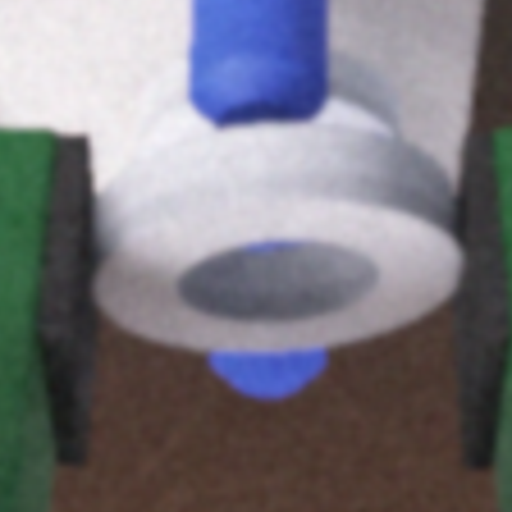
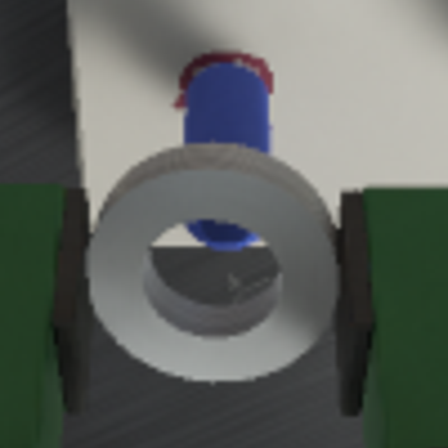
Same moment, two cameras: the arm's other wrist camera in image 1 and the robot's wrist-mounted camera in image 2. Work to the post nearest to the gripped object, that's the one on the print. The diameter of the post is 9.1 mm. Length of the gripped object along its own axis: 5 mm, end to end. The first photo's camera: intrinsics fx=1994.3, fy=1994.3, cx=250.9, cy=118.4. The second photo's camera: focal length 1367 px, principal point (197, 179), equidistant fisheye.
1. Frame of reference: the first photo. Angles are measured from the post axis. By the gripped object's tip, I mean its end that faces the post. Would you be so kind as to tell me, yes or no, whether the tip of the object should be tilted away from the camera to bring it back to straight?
Yes
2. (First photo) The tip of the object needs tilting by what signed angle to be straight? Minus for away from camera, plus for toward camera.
-4°
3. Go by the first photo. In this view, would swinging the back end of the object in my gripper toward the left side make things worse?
No
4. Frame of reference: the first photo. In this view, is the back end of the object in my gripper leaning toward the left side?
No
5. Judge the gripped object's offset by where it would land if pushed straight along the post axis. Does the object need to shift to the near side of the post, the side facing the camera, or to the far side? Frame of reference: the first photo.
near
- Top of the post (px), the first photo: (257, 122)
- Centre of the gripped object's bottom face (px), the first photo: (273, 206)
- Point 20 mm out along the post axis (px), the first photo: (253, 413)
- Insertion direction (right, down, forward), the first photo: [0.01, -0.84, 0.54]
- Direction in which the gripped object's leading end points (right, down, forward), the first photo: [-0.06, -0.88, 0.47]
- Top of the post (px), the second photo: (227, 223)
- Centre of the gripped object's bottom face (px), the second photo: (216, 249)
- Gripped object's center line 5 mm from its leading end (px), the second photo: (211, 279)
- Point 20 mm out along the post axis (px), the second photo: (227, 361)
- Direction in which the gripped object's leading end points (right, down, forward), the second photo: [0.09, -0.48, 0.87]
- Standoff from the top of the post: 5.5 mm
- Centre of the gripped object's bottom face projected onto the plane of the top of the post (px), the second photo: (216, 215)
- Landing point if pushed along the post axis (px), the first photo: (273, 130)
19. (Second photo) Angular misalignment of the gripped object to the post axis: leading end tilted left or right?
Right
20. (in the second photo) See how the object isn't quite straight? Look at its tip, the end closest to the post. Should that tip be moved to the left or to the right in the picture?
Left
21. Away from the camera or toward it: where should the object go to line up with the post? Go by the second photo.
Away from it
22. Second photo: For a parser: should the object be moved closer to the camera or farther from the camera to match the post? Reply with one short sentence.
It should be moved farther from the camera.
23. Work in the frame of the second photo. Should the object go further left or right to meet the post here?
right
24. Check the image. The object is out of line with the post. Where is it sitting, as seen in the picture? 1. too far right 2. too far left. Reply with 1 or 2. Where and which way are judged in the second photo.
2
